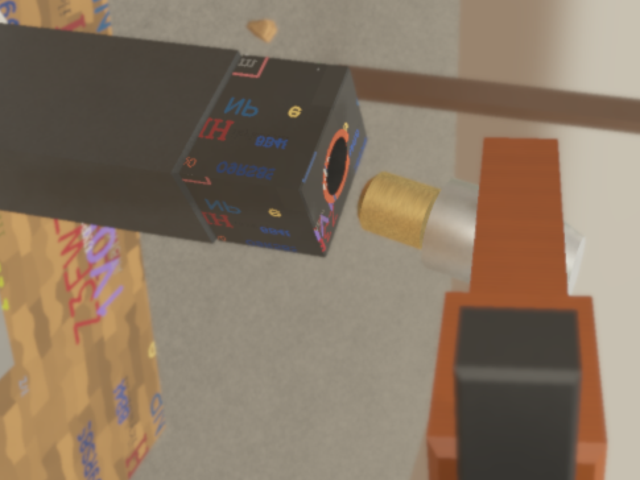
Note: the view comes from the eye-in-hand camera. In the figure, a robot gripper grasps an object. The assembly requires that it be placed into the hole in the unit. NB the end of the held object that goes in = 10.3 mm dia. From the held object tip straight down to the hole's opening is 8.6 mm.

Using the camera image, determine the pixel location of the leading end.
(367, 197)
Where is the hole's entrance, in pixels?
(336, 165)
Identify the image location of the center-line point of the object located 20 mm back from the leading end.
(474, 233)
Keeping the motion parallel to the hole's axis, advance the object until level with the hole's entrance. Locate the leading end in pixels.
(320, 191)
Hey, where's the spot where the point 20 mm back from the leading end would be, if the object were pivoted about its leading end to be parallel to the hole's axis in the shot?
(481, 214)
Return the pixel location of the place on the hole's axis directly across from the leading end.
(381, 171)
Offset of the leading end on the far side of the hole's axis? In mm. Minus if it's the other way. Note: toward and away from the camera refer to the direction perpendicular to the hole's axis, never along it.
-6.5
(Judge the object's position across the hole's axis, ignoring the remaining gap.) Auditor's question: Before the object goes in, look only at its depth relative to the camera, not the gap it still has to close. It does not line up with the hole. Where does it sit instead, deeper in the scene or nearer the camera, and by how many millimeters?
Nearer the camera, 6.5 mm
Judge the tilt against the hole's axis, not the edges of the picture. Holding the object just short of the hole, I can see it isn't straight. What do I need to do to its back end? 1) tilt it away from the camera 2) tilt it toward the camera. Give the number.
1
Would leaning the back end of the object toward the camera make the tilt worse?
Yes
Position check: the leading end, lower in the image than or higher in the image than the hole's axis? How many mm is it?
4.8 mm lower
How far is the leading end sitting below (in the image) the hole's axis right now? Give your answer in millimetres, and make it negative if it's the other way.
4.8
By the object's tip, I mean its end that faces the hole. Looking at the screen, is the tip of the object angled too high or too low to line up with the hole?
Too high
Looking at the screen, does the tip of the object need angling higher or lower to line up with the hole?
Lower
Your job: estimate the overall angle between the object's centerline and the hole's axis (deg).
11
